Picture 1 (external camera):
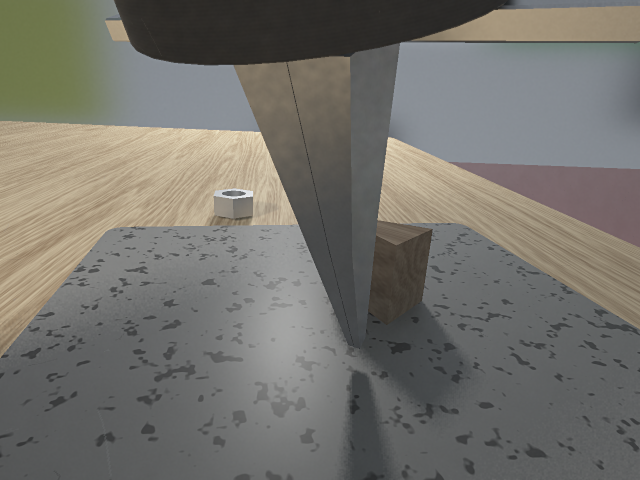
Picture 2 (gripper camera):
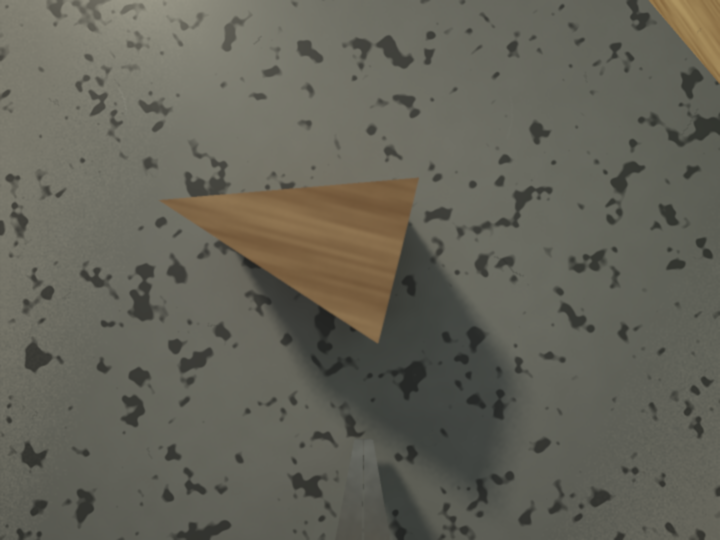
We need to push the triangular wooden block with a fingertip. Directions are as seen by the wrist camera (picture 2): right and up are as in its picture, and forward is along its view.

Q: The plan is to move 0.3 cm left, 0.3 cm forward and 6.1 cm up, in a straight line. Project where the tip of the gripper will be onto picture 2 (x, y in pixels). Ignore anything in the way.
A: (353, 224)

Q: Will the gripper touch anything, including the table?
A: Yes.
